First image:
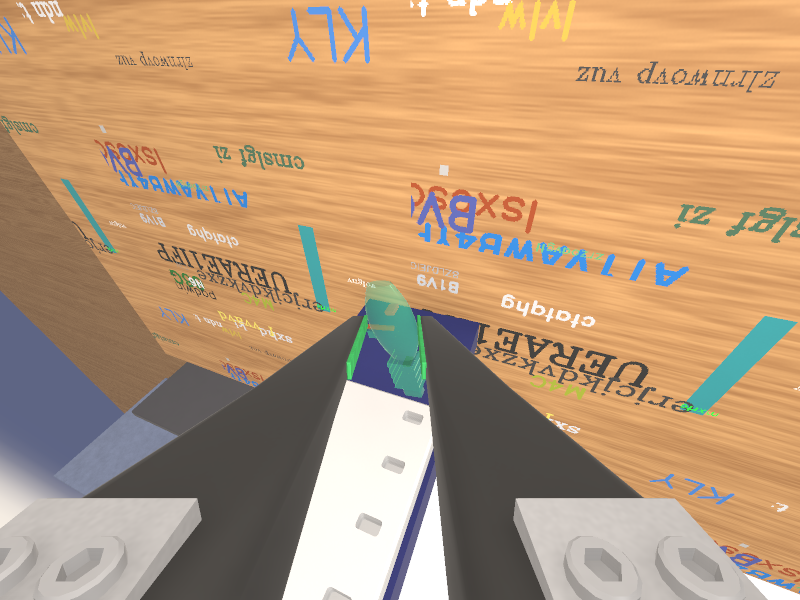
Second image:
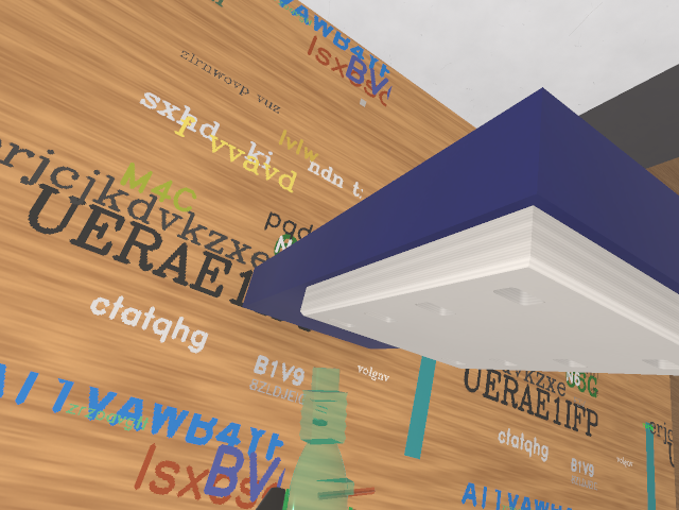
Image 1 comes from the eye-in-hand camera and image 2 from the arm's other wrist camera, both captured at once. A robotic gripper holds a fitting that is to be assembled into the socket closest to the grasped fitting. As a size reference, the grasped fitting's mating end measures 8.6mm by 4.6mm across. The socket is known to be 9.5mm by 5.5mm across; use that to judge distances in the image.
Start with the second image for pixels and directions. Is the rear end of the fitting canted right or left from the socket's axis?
right
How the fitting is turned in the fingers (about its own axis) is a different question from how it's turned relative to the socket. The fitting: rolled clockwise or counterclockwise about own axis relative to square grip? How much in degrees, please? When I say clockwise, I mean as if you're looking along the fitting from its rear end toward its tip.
clockwise, 21°
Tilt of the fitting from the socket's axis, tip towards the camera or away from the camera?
towards
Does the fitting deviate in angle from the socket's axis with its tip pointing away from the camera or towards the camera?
towards
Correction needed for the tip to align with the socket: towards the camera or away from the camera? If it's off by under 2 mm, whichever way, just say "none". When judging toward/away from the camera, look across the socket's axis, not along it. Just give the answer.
towards
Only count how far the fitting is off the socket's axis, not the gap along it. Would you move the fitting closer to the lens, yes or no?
Yes
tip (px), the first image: x=414, y=392
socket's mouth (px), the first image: x=412, y=417
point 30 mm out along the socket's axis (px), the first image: x=410, y=377
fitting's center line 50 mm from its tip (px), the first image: x=386, y=304
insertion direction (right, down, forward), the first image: [0.05, 0.78, 0.63]
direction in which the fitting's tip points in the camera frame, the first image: [0.23, 0.81, 0.54]
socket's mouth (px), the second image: x=341, y=323
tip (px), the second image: x=326, y=368
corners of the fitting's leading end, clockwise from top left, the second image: x=312, y=367, x=334, y=368, x=340, y=368, x=318, y=367
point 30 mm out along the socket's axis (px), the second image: x=321, y=415
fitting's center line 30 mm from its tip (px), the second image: x=320, y=467
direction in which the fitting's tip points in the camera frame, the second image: [0.06, -0.96, 0.26]
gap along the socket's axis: 15 mm
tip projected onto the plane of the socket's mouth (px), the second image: x=336, y=323
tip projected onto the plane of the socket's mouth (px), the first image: x=415, y=411
